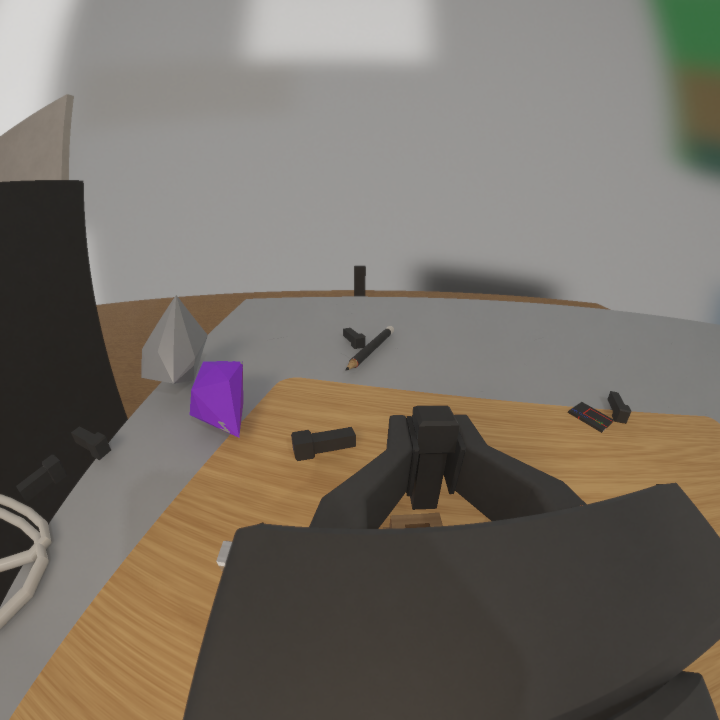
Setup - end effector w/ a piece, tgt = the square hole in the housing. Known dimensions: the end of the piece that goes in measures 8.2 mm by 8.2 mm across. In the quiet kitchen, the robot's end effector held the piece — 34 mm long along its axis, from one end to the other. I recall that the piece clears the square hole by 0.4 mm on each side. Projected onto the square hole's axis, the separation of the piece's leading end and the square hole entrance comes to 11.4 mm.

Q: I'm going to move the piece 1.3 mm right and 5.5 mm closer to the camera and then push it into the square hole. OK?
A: No. Swing the piece's rear end 5 degrees closer to the camera, pivoting on its bottom. Then make that move, and guide it straight in.
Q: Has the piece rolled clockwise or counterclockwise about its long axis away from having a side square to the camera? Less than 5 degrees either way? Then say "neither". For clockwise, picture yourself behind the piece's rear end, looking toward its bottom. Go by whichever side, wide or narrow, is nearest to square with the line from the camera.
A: counterclockwise
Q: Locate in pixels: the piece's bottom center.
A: (422, 501)
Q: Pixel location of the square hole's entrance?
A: (419, 533)
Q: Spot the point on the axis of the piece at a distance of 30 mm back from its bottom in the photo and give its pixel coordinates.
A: (434, 425)
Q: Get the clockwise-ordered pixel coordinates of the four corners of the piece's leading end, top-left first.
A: (409, 493), (432, 492), (436, 508), (412, 509)
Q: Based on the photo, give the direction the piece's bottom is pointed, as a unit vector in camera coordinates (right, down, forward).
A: [-0.02, 0.95, 0.32]
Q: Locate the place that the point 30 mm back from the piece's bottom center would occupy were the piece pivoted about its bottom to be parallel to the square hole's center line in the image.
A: (436, 431)
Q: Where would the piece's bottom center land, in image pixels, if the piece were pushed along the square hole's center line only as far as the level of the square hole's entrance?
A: (418, 521)
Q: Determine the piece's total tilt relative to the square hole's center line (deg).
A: 6 degrees
